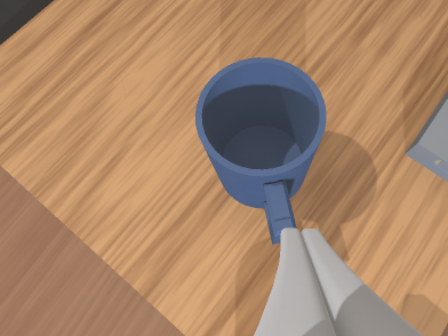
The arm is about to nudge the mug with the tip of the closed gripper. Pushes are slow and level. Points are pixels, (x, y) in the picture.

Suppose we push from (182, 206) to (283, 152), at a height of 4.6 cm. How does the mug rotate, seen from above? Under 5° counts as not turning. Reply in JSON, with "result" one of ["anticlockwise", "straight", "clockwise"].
{"result": "anticlockwise"}
